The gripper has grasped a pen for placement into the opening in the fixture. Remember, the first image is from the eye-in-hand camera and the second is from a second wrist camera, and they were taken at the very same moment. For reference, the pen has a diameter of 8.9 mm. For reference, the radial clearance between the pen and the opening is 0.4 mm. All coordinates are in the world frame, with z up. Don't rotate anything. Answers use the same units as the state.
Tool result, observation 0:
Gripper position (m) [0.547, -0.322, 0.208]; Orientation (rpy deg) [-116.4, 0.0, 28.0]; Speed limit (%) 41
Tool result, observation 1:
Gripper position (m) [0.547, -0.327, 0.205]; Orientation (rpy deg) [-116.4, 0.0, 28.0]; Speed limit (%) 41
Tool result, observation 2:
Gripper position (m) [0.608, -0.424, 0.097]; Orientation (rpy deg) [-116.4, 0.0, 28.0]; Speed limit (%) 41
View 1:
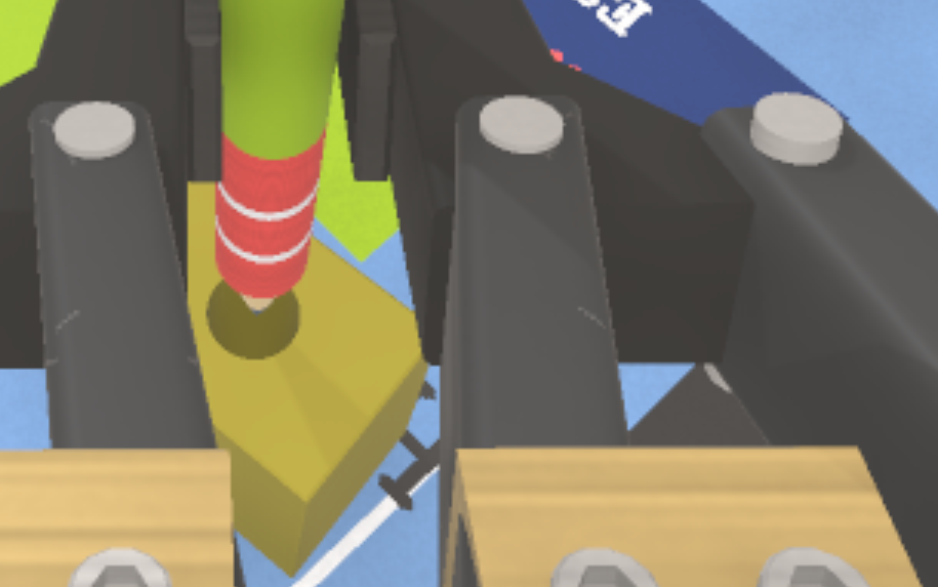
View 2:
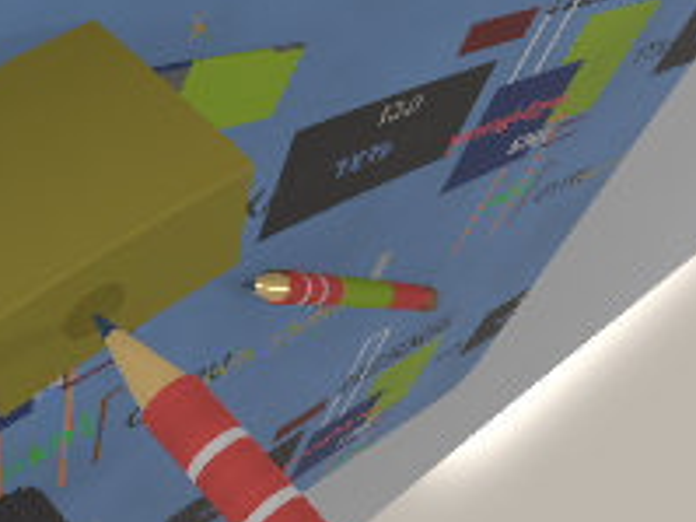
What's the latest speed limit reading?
41%
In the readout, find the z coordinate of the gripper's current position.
0.097
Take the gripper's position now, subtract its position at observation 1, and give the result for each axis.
[0.061, -0.097, -0.108]
